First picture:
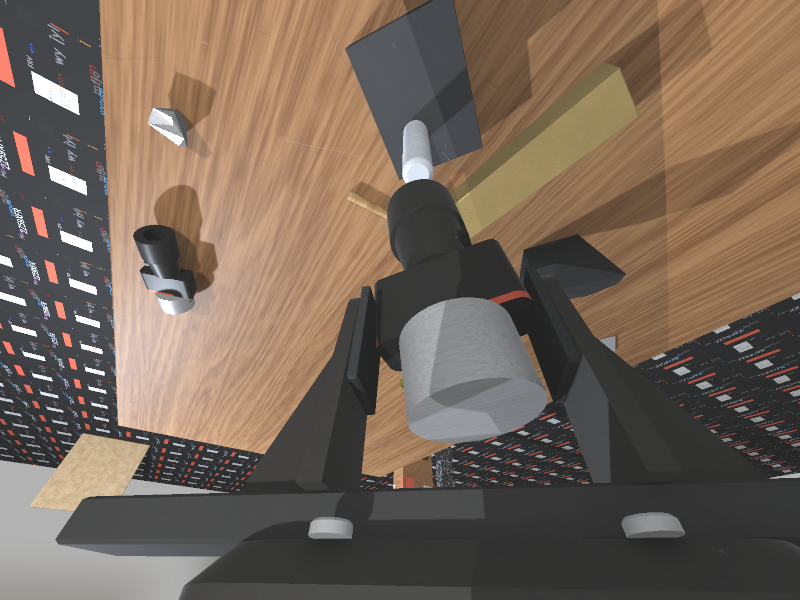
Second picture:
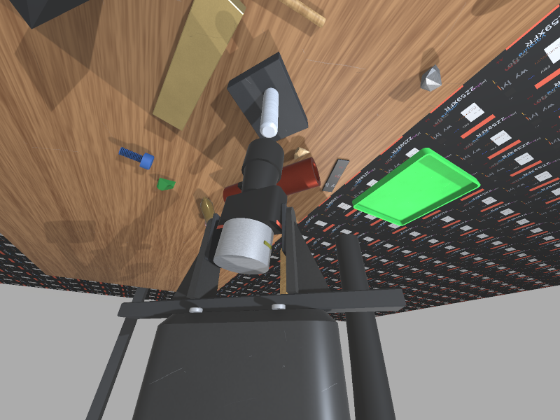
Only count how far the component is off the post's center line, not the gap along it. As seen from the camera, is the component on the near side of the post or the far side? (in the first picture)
far
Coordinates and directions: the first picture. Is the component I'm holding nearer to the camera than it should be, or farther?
It's farther than it should be.
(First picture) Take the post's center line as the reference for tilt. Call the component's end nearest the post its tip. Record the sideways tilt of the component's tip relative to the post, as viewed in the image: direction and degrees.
Left, 6°
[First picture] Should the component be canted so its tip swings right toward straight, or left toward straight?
Right
